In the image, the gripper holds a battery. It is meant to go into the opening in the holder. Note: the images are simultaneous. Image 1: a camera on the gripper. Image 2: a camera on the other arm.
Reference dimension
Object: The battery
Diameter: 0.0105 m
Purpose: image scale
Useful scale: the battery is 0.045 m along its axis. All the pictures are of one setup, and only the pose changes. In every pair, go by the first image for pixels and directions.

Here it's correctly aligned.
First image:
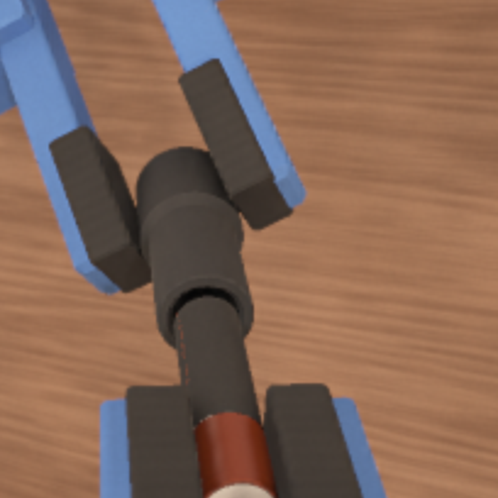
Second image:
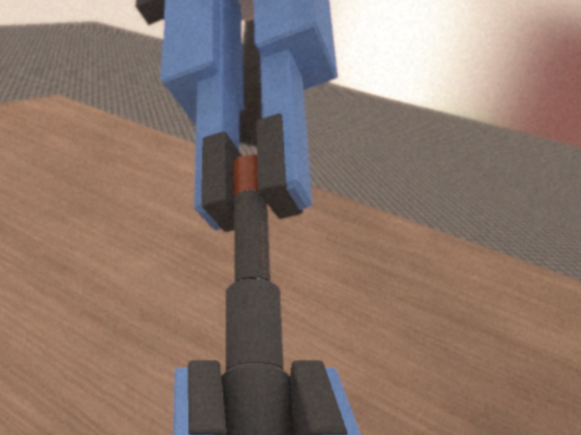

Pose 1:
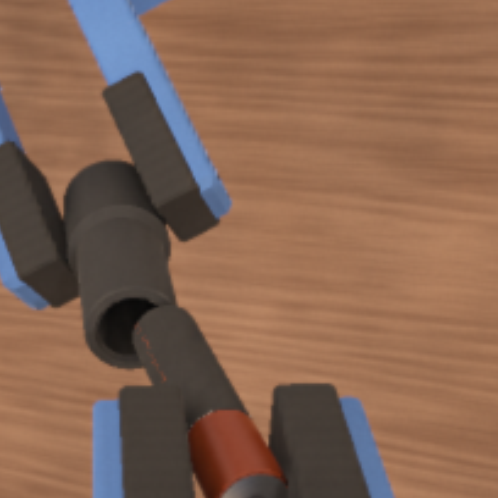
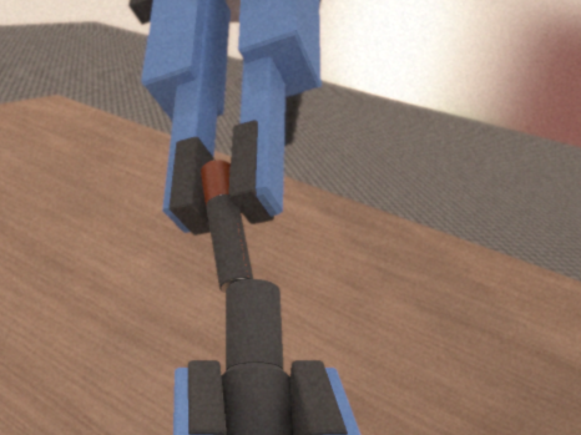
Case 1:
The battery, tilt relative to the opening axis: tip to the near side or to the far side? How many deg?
Far side, 1°
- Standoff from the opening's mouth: 2.0 mm
